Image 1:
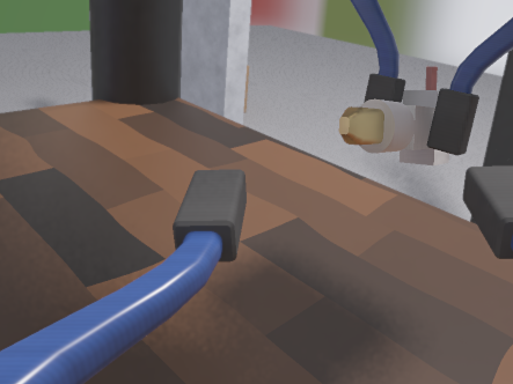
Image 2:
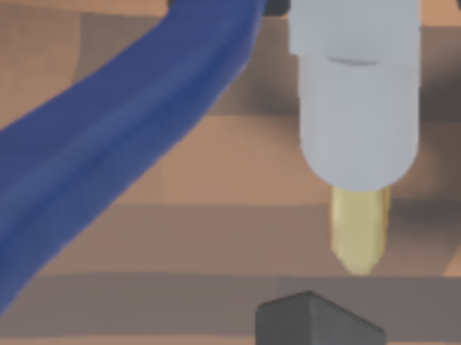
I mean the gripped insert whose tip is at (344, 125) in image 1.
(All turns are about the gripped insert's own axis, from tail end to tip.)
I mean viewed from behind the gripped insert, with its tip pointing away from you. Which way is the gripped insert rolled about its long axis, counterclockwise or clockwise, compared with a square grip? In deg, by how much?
Clockwise, 11 deg

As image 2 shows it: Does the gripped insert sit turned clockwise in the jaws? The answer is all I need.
Yes

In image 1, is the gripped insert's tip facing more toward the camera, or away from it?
Toward

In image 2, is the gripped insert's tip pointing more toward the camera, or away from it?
Away
